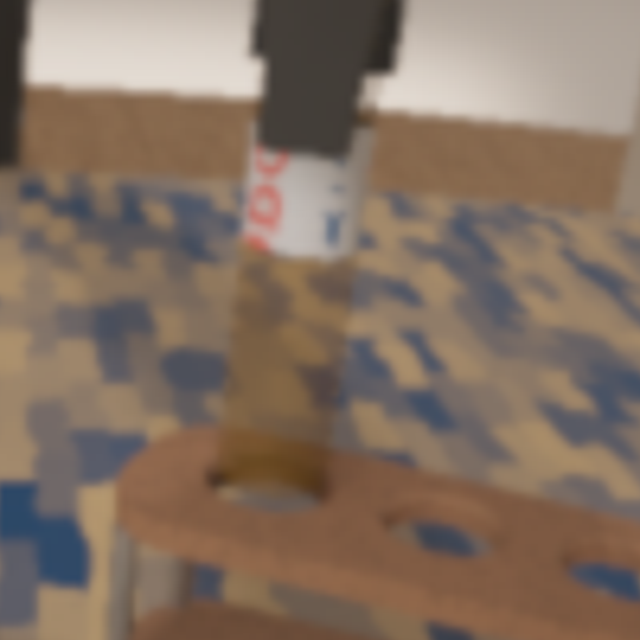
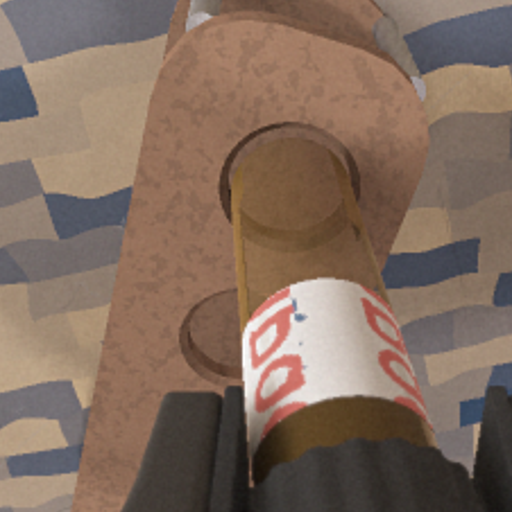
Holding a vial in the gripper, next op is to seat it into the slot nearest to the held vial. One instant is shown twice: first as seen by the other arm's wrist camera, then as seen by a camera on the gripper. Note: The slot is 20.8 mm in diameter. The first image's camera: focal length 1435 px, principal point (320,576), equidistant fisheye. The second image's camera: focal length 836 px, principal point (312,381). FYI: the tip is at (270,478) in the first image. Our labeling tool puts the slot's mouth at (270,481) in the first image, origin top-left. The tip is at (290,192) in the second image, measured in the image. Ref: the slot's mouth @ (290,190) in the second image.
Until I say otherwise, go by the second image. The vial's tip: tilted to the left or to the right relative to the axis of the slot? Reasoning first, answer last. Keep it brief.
Tip at (290,192)
50 mm back along its center line: (327,376)
If it were straight, that would be at (304,378)
The difference has a component of 23.0 px to the right
At about 8.31 px/mm, that's 23.0 / 8.31 = 2.8 mm
Its tail end leans asin(2.8 / 50) = 3° that way, so its tip points to the left
=> left
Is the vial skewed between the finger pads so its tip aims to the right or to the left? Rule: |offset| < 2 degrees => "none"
left
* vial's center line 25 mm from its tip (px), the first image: (286,346)
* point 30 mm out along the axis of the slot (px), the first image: (290,325)
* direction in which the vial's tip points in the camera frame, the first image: [-0.12, 0.89, 0.44]
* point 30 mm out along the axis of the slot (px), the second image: (297,286)
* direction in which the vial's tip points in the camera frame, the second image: [-0.11, -0.62, 0.78]
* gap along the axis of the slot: 0.6 mm
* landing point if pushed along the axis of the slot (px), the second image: (290,190)
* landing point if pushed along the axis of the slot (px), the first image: (270,481)
